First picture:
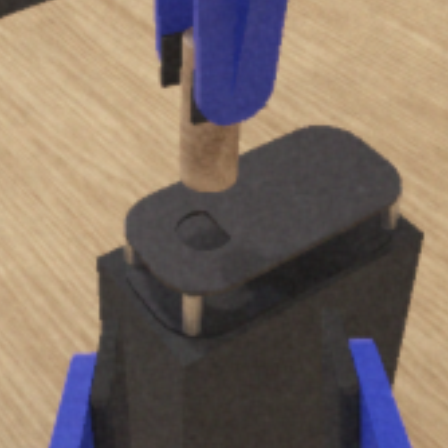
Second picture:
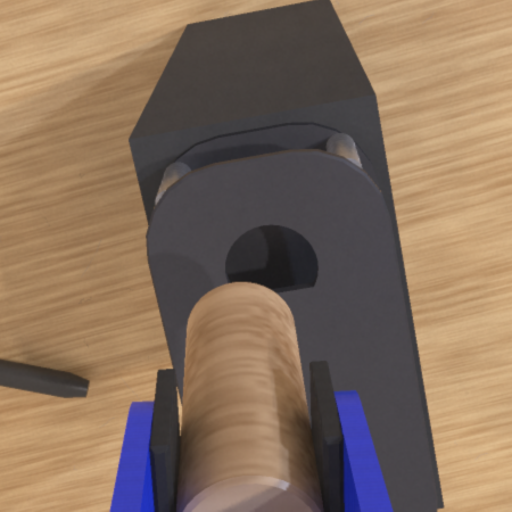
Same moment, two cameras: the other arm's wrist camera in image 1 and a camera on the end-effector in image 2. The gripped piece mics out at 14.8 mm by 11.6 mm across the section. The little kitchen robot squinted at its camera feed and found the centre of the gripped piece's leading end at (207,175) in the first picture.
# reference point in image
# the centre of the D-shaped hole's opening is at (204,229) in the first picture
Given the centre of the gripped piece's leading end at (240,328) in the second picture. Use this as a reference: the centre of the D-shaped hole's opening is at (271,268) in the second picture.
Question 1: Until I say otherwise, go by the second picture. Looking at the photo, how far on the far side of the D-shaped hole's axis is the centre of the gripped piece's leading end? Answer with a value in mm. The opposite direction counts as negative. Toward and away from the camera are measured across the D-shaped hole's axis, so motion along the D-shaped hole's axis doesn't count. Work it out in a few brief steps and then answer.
The second picture: tip at (240,328), D-shaped hole at (271,268)
The first picture: tip at (207,175), D-shaped hole at (204,229)
Let g be the gap along the axis, d the offset away from the second picture's camera, and s the offset to the right in the second picture
s ≈ -4.4 mm
In the second picture it looks 8.1 mm out along the axis: 0.41 g + 0.91 d + 0.03 s = 8.1
In the first picture it looks 13.5 mm out along the axis: 0.71 g + 0.28 d + 0.65 s = 13.5
Solving: g = 23.7 mm, d = -1.6 mm
Final answer: -1.6
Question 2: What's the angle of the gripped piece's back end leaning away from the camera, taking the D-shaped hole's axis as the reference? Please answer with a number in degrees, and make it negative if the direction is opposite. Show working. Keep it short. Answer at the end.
If it were straight, the gripped piece would be seen about 28° from end-on
It's seen about 30° from end-on
Its back end leans 30 - 28 = 2° farther from the camera, so its tip points closer to the camera
Final answer: 2
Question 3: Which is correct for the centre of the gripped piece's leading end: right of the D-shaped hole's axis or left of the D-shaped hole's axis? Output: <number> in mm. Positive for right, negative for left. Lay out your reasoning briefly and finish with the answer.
Tip at (240,328), D-shaped hole at (271,268)
Gap along the axis ≈ 23.6 mm
Pushed straight in, it lands at (244,259)
Its miss has a component of 27.1 px left
Scale that way ≈ 6.17 px/mm
Offset = 27.1 / 6.17 = 4.4 mm
Final answer: -4.4
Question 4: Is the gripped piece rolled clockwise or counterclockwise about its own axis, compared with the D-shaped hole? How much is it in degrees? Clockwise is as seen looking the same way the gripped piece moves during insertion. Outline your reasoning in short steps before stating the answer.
Across its tip, its midline runs from (193,341) to (288,316)
Matched to the D-shaped hole, that would run from (192,338) to (289,319)
So it's rolled about 5° counterclockwise
Final answer: counterclockwise, 5°
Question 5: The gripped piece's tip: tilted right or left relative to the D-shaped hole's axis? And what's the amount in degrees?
left, 3°
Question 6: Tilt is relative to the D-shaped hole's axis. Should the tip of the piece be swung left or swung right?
It should be swung right.
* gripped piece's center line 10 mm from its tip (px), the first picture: (209,142)
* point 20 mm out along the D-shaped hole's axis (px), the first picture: (206,173)
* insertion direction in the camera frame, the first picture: [-0.03, 0.83, 0.56]
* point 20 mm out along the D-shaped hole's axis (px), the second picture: (272,327)
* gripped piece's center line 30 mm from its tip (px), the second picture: (247,474)
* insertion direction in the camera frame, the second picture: [0.03, -0.24, 0.97]
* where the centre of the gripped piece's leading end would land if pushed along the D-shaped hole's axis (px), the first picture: (205,242)
